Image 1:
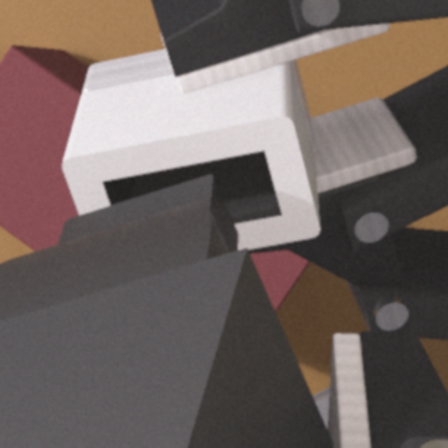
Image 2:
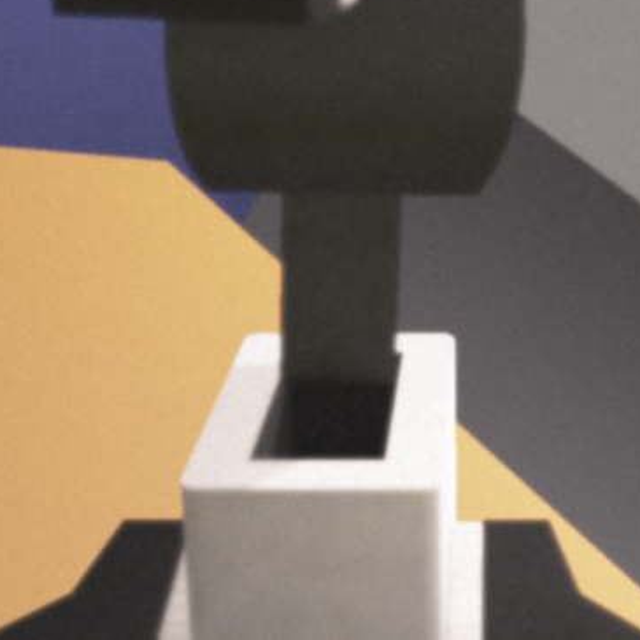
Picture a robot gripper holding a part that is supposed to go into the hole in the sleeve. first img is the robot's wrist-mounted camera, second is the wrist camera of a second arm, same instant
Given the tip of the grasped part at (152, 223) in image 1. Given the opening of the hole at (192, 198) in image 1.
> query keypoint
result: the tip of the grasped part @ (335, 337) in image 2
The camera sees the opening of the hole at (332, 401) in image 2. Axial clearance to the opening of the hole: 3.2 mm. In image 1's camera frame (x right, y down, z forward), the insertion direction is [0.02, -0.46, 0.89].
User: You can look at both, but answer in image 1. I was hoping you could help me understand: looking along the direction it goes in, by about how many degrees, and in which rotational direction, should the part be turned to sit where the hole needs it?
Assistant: 7° clockwise
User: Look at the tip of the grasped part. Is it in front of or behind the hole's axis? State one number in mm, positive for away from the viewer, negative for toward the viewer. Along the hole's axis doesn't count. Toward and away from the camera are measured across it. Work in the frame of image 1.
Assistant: 1.9
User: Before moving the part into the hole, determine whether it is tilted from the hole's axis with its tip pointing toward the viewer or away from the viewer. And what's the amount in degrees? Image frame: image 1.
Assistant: away, 3 deg
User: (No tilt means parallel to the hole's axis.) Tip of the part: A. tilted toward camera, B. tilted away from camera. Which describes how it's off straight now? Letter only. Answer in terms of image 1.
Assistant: B
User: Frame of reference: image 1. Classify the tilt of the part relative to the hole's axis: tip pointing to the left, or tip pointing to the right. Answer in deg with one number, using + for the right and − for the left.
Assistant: 1
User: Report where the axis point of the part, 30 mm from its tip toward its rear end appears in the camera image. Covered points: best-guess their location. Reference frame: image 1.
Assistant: (120, 401)
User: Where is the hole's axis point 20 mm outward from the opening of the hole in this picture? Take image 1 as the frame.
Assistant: (181, 310)
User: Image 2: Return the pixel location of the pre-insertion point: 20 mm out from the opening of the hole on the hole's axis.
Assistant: (324, 139)
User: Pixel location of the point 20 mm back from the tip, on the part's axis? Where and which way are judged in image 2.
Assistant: (341, 82)
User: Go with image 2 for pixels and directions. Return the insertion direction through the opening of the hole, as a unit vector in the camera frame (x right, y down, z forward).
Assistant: [0.00, 0.97, 0.25]
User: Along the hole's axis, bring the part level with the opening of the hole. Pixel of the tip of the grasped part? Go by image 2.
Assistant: (336, 376)
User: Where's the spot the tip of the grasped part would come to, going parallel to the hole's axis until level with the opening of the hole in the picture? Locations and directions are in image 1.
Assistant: (154, 207)
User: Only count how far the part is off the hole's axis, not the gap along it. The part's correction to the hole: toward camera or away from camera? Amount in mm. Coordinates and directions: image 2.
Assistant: Toward camera, 4.7 mm.
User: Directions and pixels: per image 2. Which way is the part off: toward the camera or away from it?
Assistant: Away from the camera, 4.7 mm.
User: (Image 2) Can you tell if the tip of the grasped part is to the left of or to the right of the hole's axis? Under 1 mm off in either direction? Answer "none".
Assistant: none
